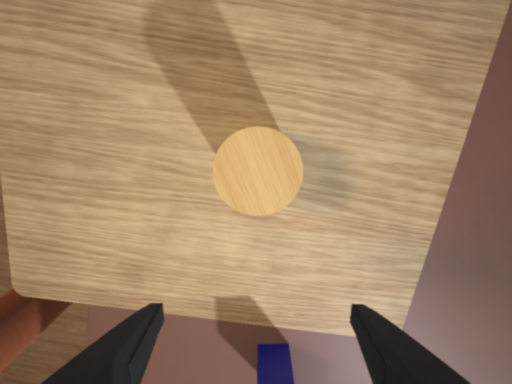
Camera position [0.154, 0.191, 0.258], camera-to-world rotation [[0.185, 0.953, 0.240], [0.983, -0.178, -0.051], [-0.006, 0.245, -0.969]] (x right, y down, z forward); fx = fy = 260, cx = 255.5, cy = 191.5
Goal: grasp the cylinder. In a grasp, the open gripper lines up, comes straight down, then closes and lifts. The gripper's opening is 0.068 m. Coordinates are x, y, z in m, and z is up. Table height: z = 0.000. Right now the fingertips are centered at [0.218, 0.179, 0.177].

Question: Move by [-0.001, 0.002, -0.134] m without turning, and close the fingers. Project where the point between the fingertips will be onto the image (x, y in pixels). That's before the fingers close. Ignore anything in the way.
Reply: [259, 203]

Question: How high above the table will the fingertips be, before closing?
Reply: 0.043 m

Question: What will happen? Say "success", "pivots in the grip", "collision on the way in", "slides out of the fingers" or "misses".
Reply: slides out of the fingers

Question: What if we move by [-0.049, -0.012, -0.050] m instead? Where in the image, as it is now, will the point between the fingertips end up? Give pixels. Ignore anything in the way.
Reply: [216, 167]

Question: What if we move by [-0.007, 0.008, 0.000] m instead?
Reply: [275, 292]

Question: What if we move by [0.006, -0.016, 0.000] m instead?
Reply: [218, 331]

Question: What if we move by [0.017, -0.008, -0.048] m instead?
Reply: [248, 280]

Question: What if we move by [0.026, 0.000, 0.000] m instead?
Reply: [269, 368]

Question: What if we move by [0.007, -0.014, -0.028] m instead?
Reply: [231, 288]
